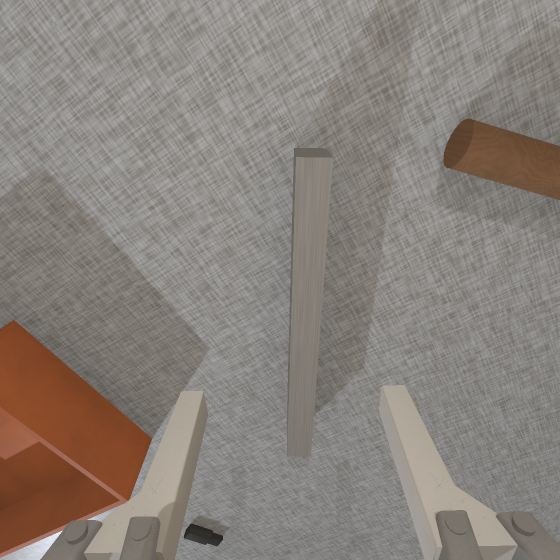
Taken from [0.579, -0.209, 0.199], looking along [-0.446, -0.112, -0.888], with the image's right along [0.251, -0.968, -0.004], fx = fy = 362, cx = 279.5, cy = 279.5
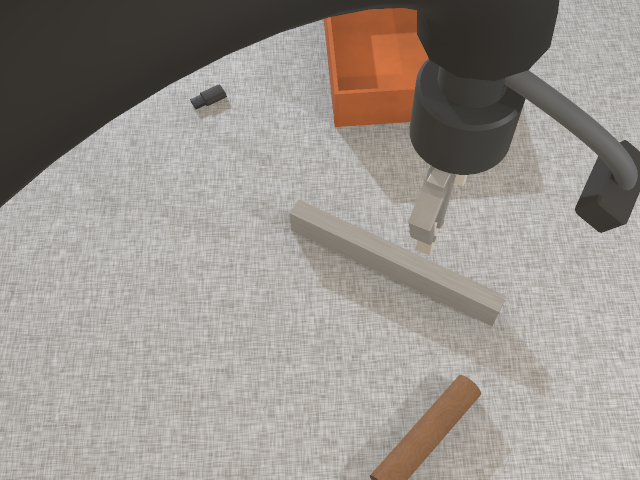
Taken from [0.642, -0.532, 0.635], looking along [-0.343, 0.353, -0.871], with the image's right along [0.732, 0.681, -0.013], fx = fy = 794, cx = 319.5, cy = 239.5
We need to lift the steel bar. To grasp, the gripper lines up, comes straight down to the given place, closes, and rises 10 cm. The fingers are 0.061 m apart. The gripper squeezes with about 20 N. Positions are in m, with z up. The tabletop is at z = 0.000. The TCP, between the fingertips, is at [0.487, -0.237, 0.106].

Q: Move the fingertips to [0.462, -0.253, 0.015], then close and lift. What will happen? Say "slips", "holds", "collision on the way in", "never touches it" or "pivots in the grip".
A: holds

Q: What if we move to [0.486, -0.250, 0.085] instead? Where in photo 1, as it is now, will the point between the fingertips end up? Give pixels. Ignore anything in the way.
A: [324, 369]

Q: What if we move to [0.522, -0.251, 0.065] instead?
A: [346, 271]
